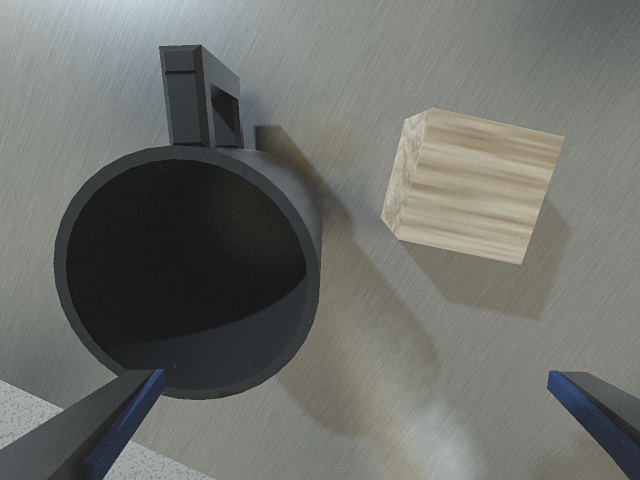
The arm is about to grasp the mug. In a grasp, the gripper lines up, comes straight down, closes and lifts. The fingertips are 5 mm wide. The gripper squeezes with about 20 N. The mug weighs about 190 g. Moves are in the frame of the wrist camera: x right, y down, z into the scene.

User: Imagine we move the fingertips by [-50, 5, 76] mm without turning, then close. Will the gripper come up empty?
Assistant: Yes
